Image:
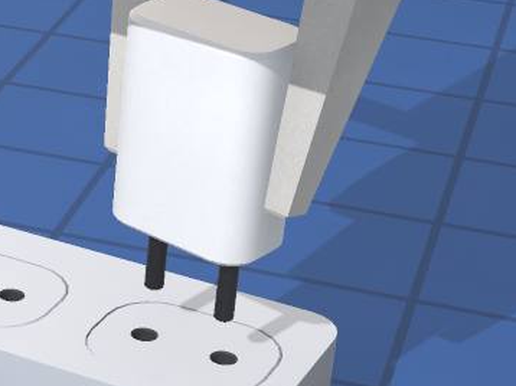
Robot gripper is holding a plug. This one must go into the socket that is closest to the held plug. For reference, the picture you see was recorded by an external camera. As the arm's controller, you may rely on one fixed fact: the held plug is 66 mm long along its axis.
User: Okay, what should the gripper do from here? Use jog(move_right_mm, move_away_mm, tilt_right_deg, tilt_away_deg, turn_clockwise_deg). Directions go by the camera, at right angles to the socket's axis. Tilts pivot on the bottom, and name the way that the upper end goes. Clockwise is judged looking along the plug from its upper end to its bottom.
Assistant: jog(0.0, -0.3, 0, 1, -14)
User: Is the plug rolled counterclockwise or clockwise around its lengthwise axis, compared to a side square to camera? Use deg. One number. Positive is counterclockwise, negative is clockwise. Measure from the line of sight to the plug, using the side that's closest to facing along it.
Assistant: -34
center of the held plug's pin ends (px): (188, 302)
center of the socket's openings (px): (183, 346)
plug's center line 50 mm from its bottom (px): (210, 92)
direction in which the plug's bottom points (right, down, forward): [-0.02, 0.87, 0.48]
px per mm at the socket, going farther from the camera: 2.3
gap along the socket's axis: 10.9 mm
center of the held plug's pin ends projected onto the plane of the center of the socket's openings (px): (183, 345)
